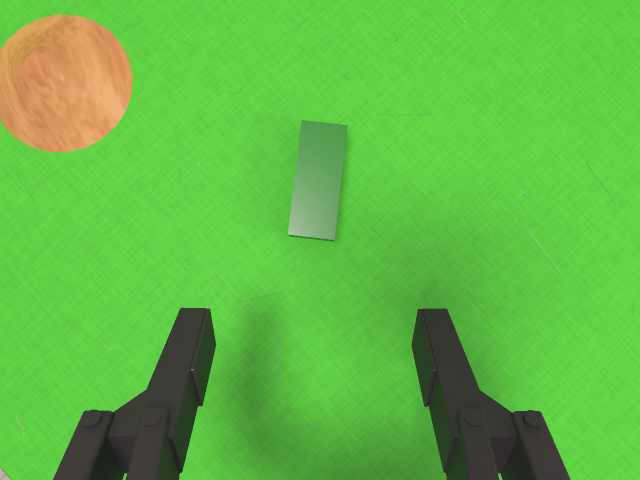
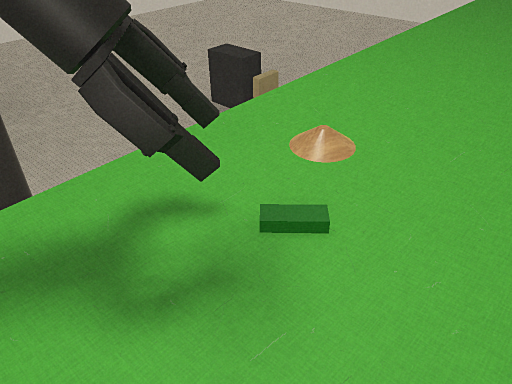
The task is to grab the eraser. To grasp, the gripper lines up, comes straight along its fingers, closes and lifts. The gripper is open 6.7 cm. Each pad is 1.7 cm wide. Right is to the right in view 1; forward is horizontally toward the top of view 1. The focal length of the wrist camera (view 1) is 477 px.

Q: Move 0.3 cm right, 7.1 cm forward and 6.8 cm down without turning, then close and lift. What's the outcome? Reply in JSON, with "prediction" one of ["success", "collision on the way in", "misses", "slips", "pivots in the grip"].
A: {"prediction": "success"}

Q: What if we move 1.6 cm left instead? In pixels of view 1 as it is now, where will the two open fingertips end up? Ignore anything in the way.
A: (164, 326) and (366, 327)

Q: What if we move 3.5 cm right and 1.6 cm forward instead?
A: (318, 278) and (517, 279)

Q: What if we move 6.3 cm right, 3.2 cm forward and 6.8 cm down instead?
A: (375, 243) and (513, 243)

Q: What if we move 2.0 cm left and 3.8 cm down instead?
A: (184, 316) and (346, 317)
